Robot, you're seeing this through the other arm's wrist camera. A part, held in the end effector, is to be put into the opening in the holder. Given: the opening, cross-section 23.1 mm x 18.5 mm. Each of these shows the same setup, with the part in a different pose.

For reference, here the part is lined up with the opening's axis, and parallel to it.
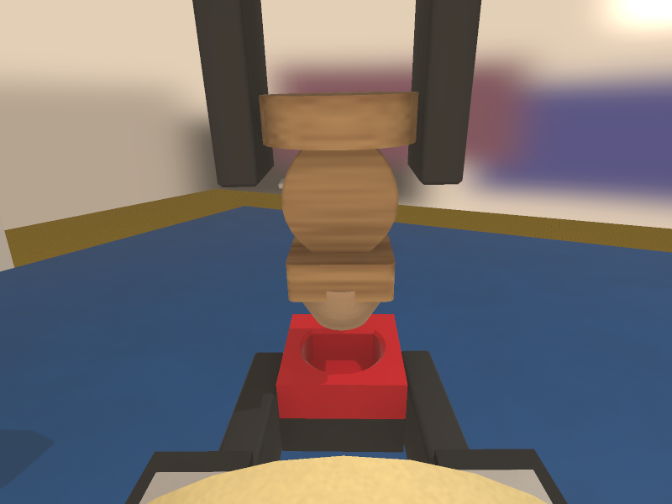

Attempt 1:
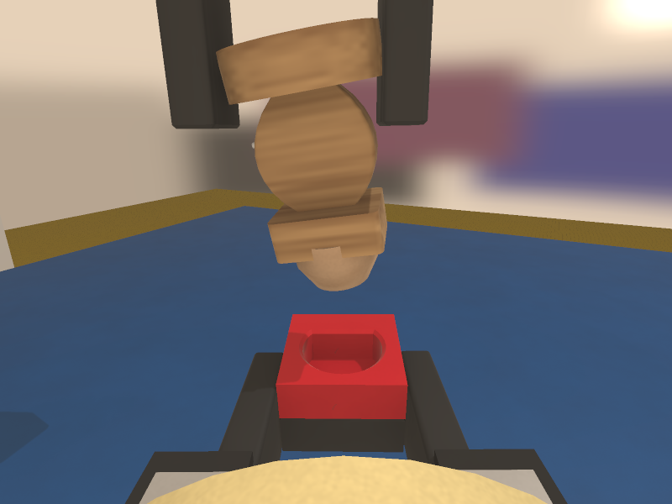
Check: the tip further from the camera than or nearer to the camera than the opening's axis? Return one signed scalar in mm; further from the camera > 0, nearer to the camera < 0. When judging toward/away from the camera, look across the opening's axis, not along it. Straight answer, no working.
0.1
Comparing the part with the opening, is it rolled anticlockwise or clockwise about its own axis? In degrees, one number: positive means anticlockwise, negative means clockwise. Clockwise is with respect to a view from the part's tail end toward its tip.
-8
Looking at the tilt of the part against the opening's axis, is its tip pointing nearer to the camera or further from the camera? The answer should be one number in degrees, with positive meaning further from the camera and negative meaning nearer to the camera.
0
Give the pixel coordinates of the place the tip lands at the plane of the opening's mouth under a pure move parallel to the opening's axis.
(342, 344)

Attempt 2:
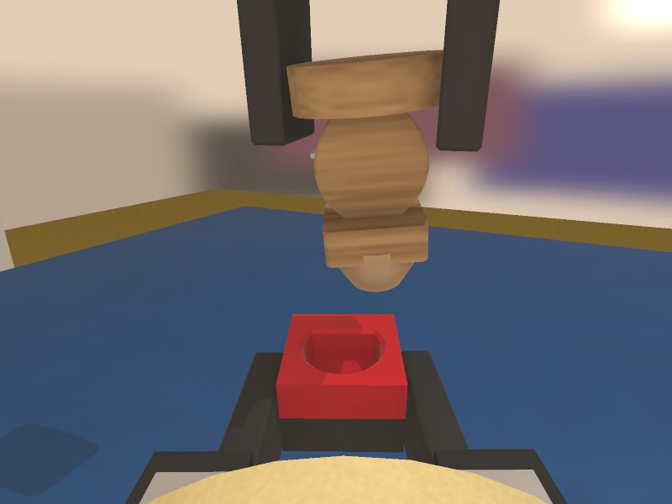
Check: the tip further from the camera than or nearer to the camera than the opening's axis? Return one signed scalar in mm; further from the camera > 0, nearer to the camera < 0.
8.6
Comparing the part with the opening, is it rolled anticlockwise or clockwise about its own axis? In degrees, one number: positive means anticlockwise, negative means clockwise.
0
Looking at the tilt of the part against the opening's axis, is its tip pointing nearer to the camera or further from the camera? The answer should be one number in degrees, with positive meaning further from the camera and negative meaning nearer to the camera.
5
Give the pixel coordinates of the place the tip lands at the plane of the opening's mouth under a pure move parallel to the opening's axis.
(375, 328)

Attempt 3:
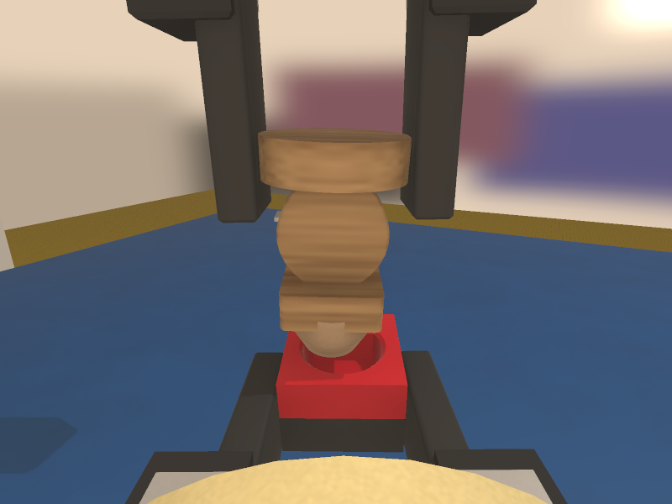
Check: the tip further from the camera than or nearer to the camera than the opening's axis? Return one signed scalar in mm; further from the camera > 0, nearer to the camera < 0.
0.3
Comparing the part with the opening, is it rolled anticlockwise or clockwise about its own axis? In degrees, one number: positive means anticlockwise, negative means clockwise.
1
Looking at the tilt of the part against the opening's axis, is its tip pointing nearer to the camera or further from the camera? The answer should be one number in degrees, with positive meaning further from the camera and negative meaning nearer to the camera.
0
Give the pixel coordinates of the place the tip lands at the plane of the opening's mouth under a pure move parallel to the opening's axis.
(330, 344)

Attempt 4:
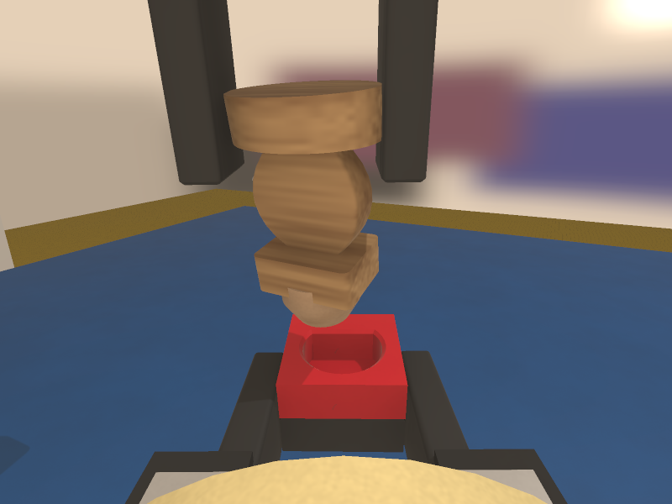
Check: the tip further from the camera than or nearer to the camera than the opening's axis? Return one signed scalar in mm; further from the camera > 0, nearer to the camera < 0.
0.1
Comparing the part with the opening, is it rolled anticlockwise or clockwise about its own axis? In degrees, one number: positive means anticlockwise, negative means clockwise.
-25
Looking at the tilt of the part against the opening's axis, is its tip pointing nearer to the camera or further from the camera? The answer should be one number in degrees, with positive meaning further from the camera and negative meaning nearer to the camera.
5
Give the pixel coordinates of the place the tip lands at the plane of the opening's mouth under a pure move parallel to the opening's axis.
(325, 345)

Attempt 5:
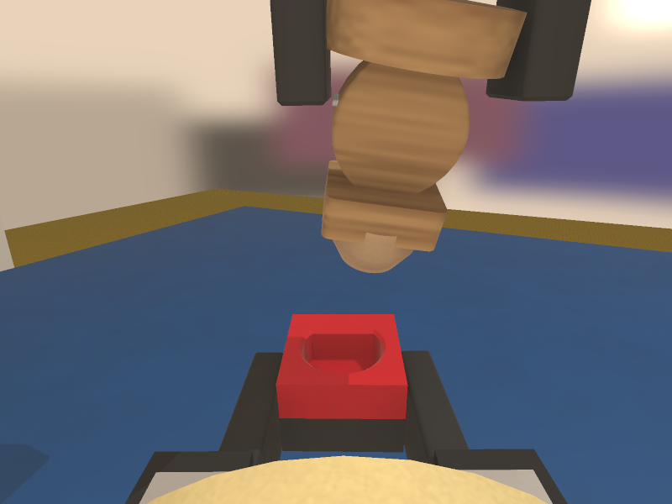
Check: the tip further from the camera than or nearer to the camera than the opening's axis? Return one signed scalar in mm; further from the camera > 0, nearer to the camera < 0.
-0.2
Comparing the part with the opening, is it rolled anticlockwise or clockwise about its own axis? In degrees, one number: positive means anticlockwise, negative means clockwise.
2
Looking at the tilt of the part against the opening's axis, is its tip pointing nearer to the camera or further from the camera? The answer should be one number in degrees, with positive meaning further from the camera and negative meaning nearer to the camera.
12
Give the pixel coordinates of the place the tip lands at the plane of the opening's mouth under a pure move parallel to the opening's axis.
(366, 345)

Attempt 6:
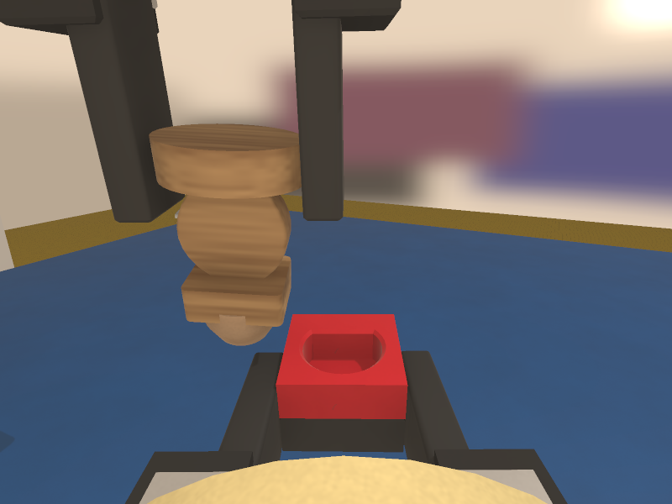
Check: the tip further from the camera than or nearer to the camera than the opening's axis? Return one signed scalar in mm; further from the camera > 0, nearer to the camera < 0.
10.4
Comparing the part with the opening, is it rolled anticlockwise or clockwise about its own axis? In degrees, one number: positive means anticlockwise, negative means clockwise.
0
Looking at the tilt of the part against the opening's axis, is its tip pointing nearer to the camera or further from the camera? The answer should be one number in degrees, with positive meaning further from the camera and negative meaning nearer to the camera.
7
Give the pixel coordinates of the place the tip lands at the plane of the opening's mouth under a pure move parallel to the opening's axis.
(244, 333)

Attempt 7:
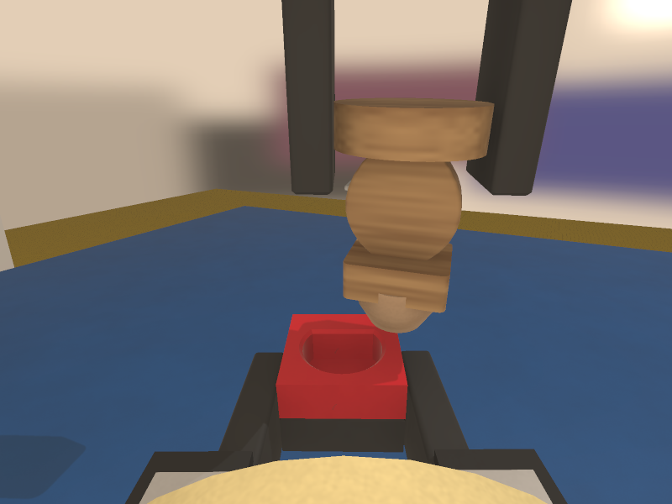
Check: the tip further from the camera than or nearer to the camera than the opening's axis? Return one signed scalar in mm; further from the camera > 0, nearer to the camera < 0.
3.1
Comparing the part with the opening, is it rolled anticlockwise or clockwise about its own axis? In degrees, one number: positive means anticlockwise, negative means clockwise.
-15
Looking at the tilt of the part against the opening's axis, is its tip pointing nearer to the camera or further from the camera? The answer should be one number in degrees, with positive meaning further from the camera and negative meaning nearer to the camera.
2
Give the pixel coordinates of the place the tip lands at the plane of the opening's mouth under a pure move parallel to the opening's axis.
(394, 340)
